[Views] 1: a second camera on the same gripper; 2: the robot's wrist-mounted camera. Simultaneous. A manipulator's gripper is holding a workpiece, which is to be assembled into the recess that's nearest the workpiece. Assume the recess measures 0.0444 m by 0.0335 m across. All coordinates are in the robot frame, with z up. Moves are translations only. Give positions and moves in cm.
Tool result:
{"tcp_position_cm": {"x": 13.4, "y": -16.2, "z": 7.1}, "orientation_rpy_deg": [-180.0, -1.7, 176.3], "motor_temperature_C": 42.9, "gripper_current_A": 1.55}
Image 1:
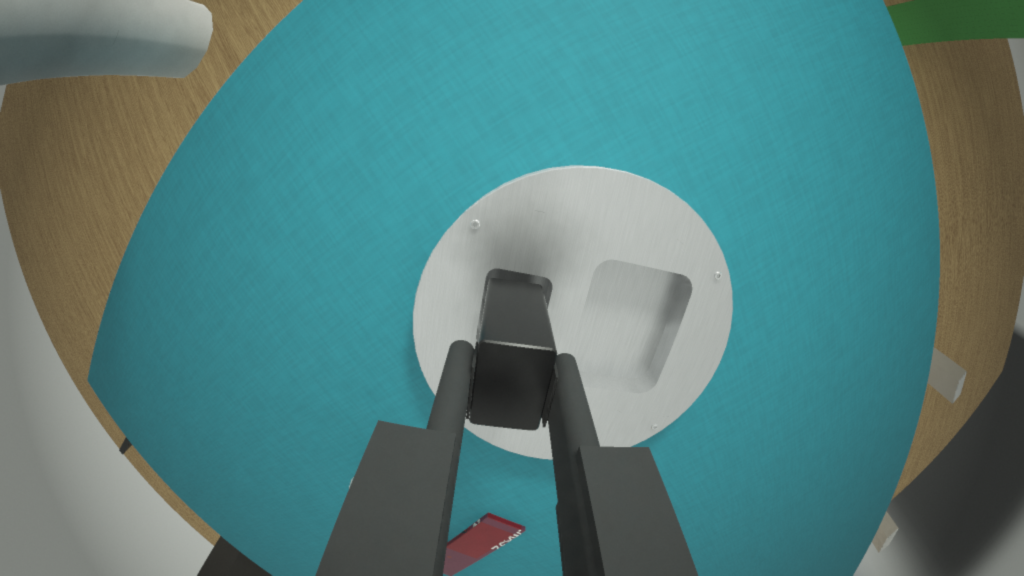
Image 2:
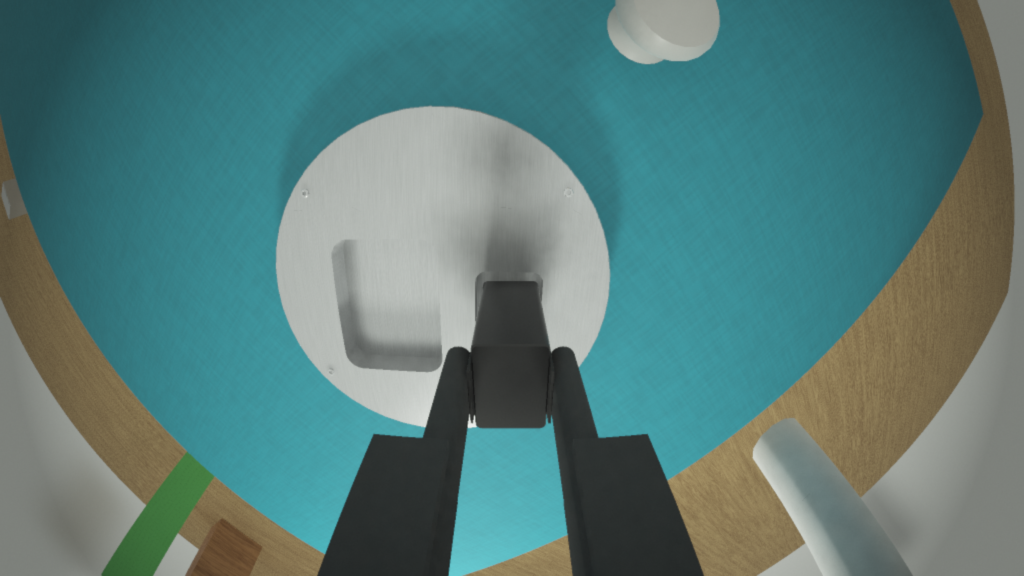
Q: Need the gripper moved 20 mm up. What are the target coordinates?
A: {"x": 13.4, "y": -16.2, "z": 9.1}
